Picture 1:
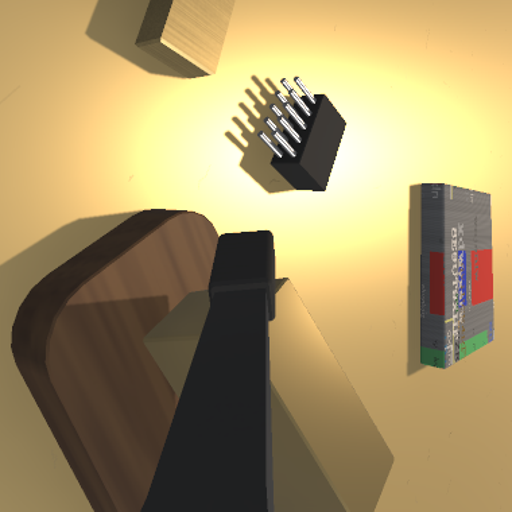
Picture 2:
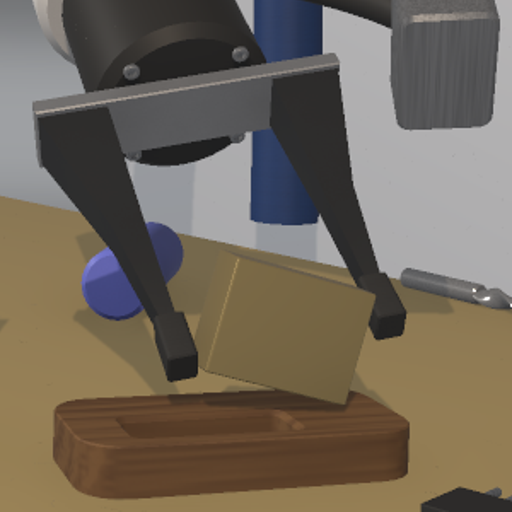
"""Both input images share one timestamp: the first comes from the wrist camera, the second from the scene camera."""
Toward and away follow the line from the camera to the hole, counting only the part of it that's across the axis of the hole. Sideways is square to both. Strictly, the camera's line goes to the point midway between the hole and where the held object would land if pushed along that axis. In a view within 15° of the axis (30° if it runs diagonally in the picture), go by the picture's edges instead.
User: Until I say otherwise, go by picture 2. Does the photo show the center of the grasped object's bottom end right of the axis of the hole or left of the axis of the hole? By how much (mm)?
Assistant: Right, 13.8 mm

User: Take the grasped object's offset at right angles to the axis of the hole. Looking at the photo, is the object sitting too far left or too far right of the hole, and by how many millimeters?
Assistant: Too far right, 13.8 mm

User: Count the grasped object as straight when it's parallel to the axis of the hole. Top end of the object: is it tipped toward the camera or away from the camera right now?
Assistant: away

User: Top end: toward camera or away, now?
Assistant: away

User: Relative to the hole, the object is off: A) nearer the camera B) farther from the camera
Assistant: B

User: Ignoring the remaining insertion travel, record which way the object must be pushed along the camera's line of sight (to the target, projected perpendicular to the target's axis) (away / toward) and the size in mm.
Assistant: Toward, 11.7 mm

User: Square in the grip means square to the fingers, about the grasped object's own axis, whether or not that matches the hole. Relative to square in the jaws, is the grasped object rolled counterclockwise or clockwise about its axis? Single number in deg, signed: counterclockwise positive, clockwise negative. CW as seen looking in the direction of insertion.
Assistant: 7

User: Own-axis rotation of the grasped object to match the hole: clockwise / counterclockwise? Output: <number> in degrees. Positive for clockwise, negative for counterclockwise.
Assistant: 1

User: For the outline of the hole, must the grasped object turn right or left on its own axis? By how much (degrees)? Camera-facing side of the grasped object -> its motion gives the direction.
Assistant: Left, 1 degree

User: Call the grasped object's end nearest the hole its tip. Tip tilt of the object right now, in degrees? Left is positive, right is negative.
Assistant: +14°

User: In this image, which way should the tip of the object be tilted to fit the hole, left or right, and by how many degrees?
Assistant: Right, 14 degrees
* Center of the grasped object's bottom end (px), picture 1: (217, 394)
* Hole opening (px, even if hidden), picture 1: (233, 422)
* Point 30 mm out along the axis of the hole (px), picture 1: (345, 467)
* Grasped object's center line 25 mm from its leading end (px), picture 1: (305, 400)
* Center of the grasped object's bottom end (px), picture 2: (266, 382)
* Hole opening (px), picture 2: (209, 423)
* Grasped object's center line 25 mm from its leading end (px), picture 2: (293, 288)
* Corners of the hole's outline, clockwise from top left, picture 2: (118, 418), (276, 410), (302, 428), (137, 437)
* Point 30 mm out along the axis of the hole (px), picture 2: (213, 303)
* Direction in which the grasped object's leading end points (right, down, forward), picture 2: [-0.28, 0.96, -0.03]
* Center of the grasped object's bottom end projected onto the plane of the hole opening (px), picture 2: (265, 413)
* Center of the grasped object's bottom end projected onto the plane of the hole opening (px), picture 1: (190, 385)

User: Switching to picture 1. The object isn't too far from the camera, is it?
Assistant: No, it isn't.

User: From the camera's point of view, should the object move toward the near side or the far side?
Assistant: Toward the far side.
